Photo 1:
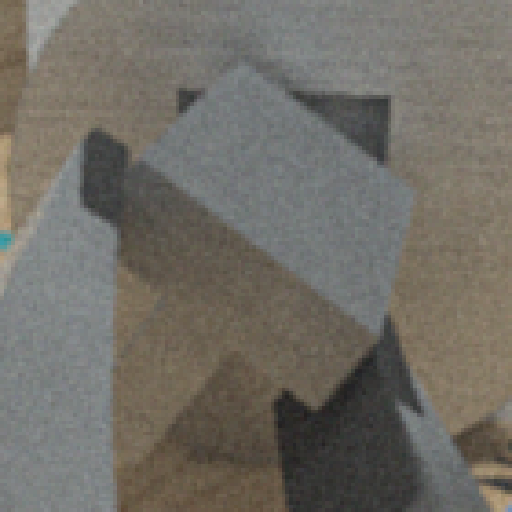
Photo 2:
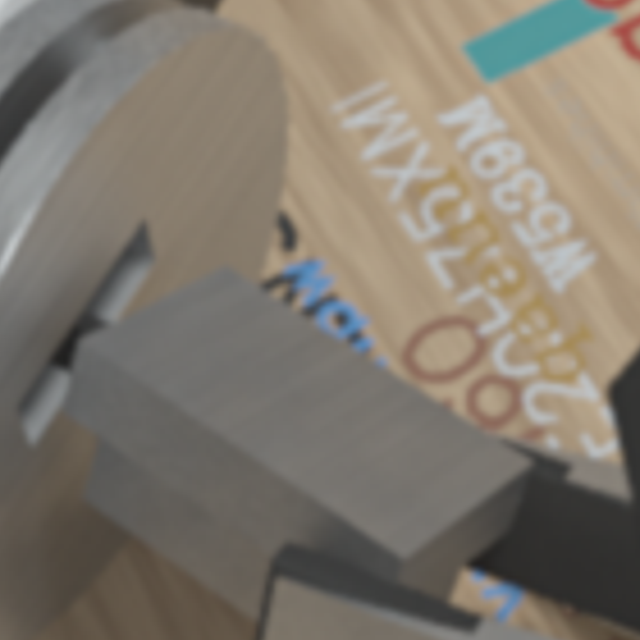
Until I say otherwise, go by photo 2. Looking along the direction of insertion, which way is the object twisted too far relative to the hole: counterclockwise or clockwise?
clockwise
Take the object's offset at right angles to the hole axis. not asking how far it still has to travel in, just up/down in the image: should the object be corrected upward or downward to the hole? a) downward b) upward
b
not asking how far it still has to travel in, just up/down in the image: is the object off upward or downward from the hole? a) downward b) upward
a
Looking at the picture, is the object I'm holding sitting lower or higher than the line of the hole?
lower
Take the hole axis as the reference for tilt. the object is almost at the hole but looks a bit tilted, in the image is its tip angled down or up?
its tip is angled up.
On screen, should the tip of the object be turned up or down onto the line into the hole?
down
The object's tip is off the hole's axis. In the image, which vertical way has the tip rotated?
Up
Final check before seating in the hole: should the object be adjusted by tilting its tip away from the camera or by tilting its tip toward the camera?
It should be adjusted by tilting its tip 5° toward the camera.
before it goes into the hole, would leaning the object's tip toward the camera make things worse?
no
